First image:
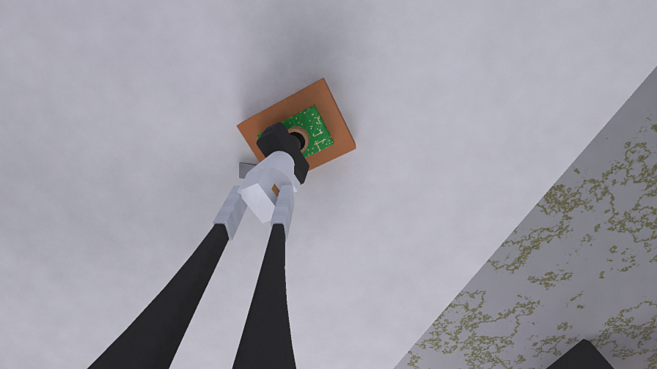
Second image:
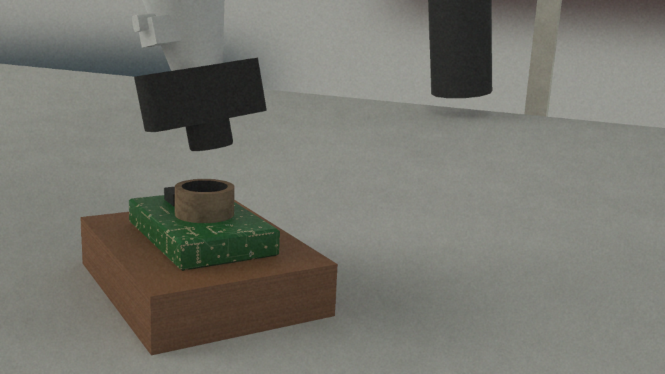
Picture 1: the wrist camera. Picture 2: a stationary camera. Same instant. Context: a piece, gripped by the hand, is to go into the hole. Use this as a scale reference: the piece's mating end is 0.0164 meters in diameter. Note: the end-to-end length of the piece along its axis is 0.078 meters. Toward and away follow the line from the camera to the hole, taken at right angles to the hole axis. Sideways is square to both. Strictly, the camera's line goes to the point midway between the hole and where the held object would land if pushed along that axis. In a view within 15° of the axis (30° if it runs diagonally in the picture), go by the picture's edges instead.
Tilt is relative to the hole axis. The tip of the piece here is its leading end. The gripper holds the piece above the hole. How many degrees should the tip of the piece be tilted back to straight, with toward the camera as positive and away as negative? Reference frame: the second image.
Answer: -6°
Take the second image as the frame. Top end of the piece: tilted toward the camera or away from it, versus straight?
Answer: Away
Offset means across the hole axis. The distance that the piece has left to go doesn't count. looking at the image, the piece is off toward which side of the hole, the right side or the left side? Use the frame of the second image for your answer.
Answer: the right side
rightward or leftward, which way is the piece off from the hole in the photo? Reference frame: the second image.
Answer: rightward
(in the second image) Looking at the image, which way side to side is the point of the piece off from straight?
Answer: Right
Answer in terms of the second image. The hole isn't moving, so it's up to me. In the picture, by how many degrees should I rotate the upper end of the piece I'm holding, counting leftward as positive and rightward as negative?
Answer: -11°
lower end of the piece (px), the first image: (290, 143)
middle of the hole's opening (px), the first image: (295, 141)
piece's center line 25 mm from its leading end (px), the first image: (283, 159)
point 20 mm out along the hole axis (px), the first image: (291, 148)
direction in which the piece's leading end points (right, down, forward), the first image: [0.12, -0.57, 0.81]
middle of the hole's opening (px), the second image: (204, 186)
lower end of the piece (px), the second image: (211, 147)
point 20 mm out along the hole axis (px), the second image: (204, 134)
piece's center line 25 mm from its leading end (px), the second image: (199, 80)
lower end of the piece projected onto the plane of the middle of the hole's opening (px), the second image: (211, 185)
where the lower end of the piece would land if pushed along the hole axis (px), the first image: (293, 138)
